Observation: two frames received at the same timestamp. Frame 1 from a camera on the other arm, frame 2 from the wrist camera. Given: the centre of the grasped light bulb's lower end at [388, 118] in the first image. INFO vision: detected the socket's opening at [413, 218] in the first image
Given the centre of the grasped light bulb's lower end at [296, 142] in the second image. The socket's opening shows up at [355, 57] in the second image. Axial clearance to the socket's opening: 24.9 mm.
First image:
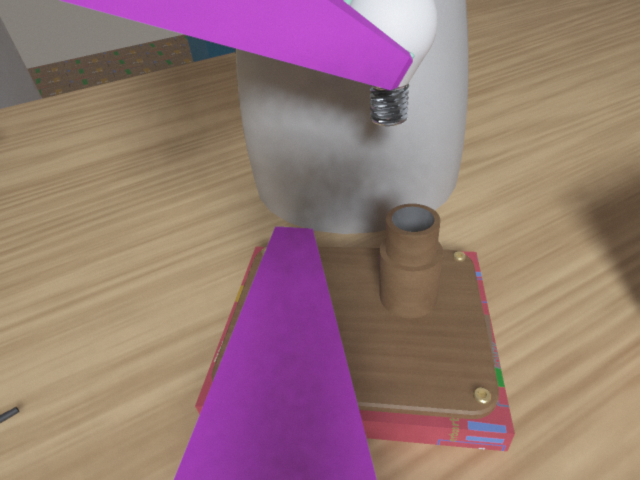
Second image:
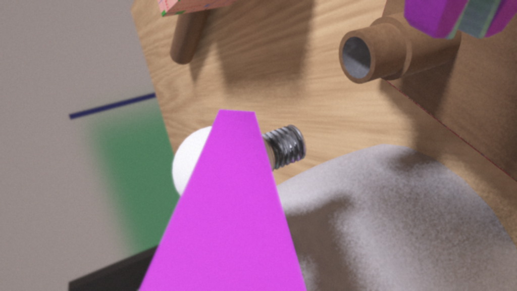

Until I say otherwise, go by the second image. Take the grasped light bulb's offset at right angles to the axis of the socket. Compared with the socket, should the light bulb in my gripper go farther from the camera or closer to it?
It should go closer to the camera.
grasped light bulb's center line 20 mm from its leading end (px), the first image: [389, 53]
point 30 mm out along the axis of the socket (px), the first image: [418, 131]
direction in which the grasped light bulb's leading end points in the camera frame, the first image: [0.09, 0.77, 0.64]
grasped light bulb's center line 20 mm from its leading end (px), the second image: [239, 162]
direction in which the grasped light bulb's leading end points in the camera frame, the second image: [0.87, -0.30, 0.39]
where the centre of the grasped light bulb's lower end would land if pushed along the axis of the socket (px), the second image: [357, 120]
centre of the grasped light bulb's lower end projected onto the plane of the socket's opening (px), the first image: [387, 185]
